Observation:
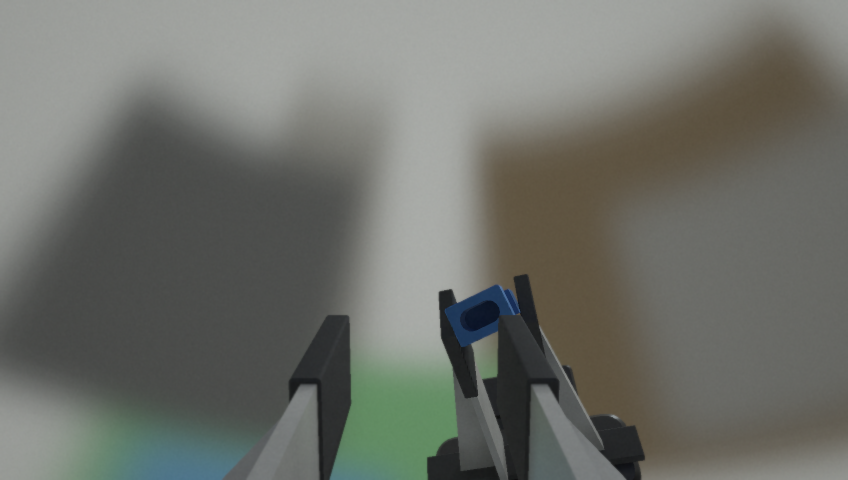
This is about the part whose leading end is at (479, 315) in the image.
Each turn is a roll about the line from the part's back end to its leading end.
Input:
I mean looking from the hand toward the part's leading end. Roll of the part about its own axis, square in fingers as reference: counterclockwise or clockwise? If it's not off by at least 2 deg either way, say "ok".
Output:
clockwise

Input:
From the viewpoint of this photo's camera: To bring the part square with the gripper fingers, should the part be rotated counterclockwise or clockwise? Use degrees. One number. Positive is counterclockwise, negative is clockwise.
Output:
-14
